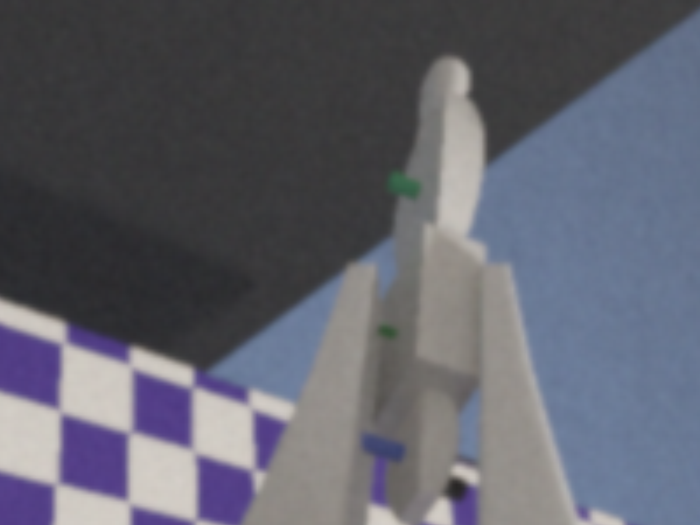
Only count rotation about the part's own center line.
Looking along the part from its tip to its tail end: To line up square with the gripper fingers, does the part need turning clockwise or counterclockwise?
clockwise
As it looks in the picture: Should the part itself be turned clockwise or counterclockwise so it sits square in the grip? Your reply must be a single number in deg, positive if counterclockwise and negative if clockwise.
26
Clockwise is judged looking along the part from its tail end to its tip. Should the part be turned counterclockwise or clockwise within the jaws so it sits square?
counterclockwise
